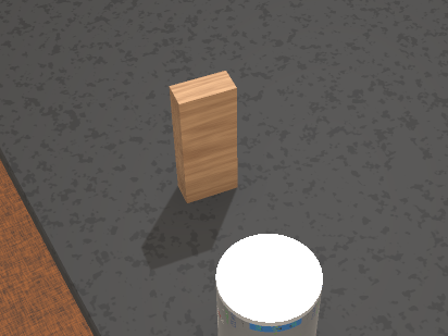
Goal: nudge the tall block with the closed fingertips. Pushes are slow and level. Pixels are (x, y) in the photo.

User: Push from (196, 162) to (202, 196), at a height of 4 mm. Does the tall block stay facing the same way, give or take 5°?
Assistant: No.
